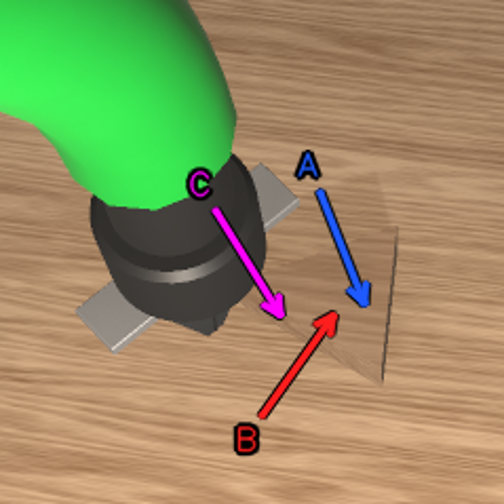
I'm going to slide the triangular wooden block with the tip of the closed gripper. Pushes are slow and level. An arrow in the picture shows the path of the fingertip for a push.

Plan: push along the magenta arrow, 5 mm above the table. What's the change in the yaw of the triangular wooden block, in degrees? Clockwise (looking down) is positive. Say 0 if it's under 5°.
-24
